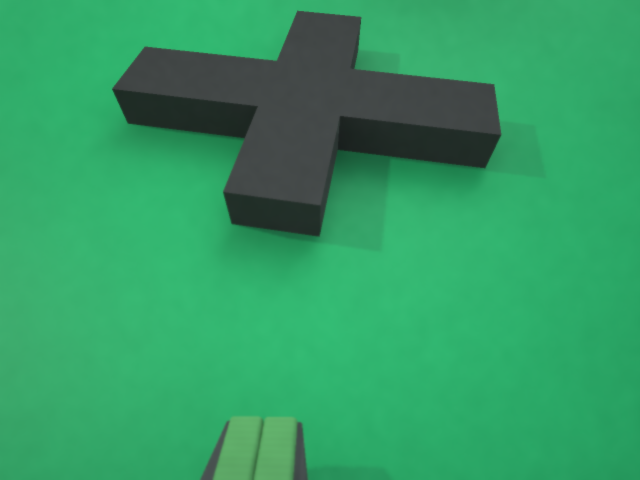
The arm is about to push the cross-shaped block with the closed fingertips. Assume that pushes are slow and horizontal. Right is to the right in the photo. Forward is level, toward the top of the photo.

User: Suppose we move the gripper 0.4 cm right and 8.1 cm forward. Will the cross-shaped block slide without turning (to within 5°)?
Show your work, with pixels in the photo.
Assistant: The push goes from (265, 449) to (297, 166).
In the photo, it goes mostly up.
The center of mass is at (306, 104).
The push's line passes through the center of mass.
Pushing up, through the center of mass, slides it with almost no turn.
Answer: Yes.
